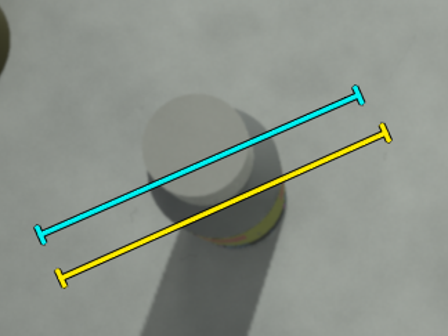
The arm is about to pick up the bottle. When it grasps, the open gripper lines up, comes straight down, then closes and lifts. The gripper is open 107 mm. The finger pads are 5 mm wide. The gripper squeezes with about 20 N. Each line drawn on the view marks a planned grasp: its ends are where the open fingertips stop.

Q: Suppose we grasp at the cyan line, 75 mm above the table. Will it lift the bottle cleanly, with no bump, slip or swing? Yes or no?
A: Yes
